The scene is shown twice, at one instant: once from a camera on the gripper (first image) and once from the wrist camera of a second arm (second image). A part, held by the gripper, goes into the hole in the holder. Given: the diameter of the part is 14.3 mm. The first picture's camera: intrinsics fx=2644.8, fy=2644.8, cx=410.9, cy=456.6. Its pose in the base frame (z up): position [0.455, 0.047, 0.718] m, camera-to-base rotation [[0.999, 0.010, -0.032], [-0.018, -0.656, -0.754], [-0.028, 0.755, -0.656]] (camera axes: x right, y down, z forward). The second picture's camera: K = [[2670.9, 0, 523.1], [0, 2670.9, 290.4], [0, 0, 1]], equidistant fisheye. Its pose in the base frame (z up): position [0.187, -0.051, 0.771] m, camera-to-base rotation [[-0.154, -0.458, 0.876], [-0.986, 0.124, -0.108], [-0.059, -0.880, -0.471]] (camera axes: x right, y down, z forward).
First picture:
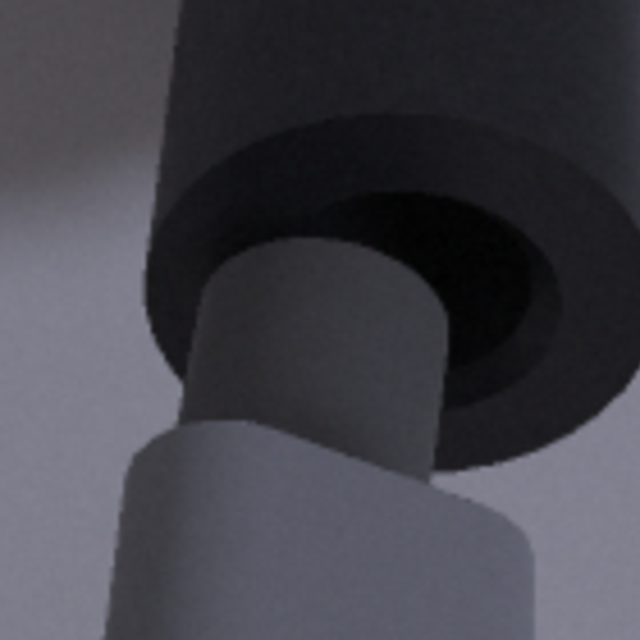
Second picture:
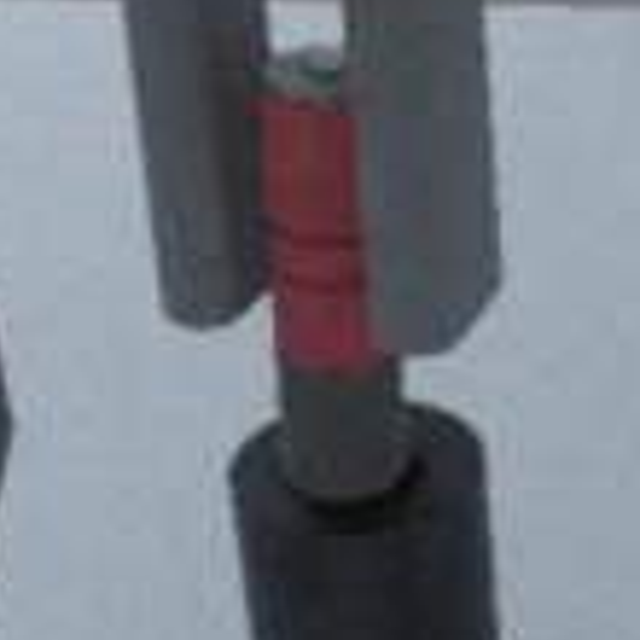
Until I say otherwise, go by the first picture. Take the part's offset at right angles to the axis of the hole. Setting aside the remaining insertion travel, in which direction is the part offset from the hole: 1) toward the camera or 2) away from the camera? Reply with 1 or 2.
1
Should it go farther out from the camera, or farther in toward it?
Farther out from the camera, 1 mm.
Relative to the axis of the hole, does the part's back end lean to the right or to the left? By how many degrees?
left, 4°
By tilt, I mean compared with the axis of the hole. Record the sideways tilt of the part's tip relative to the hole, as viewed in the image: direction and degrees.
Right, 4°
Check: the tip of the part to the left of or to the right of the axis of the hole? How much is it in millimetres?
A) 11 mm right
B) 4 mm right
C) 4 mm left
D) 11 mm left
C
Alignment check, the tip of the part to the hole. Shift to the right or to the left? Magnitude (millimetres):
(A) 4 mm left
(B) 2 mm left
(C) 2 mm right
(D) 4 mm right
D
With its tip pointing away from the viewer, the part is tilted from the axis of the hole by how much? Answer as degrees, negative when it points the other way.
-3
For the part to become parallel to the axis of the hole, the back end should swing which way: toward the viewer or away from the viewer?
toward
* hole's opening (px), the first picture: (401, 307)
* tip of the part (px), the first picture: (325, 318)
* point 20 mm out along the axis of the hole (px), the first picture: (389, 576)
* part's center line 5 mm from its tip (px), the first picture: (314, 385)
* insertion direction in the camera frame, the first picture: [0.03, -0.75, 0.66]
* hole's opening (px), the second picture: (356, 463)
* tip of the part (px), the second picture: (344, 465)
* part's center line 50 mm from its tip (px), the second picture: (326, 71)
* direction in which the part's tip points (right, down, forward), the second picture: [0.00, 0.85, 0.53]
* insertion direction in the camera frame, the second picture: [0.06, 0.88, 0.47]
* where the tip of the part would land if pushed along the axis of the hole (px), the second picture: (346, 484)
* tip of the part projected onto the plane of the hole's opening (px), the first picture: (327, 287)
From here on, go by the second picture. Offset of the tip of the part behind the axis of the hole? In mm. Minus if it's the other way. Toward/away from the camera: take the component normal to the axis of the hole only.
-4
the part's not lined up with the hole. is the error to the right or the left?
to the left
